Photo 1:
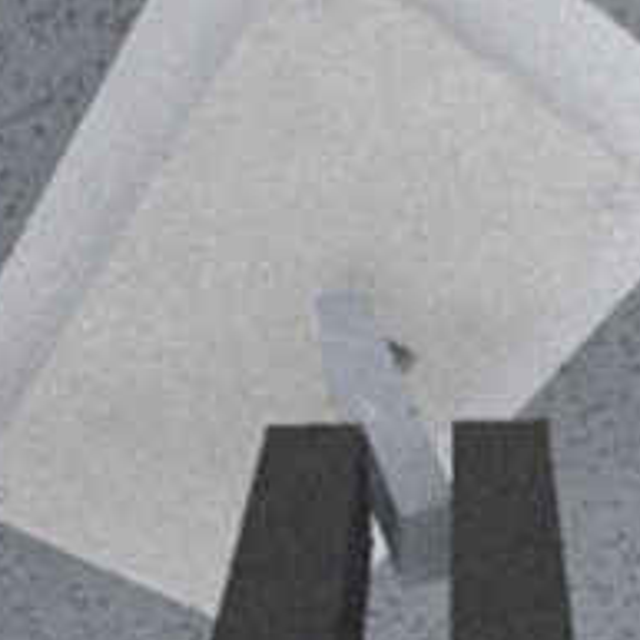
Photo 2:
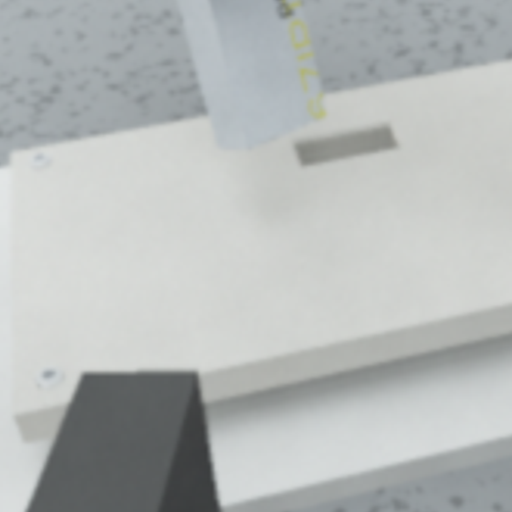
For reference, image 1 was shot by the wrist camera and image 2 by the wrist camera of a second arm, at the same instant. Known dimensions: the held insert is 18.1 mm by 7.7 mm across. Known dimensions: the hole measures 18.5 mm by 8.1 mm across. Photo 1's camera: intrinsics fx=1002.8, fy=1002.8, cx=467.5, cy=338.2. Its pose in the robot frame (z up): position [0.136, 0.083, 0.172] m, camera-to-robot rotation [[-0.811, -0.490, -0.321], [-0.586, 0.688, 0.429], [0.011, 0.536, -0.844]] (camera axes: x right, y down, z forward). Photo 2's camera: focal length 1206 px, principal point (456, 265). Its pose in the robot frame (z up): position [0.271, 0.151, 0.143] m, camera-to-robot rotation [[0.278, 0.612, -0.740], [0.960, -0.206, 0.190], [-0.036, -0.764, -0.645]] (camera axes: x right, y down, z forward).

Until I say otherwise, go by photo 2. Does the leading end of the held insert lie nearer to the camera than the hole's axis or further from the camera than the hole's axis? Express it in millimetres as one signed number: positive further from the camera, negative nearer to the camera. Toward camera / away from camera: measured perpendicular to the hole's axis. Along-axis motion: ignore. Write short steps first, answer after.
Photo 2: tip at (274, 134), hole at (346, 143)
Photo 1: tip at (340, 331), hole at (372, 380)
Let g be the gap along the axis, d the offset away from photo 2's camera, and s the offset to the right in photo 2
s ≈ -12.3 mm
In photo 2 it looks 2.8 mm out along the axis: 0.83 g + 0.56 d + 0.02 s = 2.8
In photo 1 it looks -6.2 mm across the axis (right is positive): 0.83 d - 0.56 s = -6.2
Solving: g = 14.3 mm, d = -15.8 mm
=> -15.8
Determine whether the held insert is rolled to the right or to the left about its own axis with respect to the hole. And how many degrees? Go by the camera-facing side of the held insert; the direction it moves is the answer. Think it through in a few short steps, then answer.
Across its tip, its midline runs from (236, 150) to (309, 119)
Matched to the hole, that would run from (224, 146) to (323, 121)
So it's rolled about 37° to the right
=> right, 37°
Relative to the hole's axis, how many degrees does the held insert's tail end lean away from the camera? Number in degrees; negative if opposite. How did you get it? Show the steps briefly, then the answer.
If it were straight, the held insert would be seen about 57° from end-on
It's seen about 79° from end-on
Its tail end leans 79 - 57 = 22° further from the camera, so its tip points nearer to the camera
=> 22
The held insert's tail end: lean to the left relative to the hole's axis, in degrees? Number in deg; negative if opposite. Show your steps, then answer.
Tip at (274, 134)
20 mm back along its center line: (243, 14)
If it were straight, that would be at (256, 26)
The difference has a component of 13.1 px to the left
At about 6.38 px/mm, that's 13.1 / 6.38 = 2.1 mm
Its tail end leans asin(2.1 / 20) = 6° that way, so its tip points to the right
=> 6
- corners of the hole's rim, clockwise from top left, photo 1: (381, 335), (418, 357), (364, 422), (328, 402)
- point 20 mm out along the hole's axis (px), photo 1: (364, 447)
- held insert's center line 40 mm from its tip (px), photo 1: (416, 516)
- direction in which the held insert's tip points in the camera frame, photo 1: [-0.35, -0.64, 0.69]
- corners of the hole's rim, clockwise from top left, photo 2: (293, 141), (389, 122), (399, 145), (301, 165)
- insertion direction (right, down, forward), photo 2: [0.04, 0.76, 0.64]
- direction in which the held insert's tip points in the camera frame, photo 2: [0.19, 0.92, 0.33]
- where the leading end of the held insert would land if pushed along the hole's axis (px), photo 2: (285, 202)
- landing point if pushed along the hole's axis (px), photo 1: (348, 289)
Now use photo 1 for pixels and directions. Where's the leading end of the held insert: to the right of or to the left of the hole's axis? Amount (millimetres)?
left, 6.8 mm
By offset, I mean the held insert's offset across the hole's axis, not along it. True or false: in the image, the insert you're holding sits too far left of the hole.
True
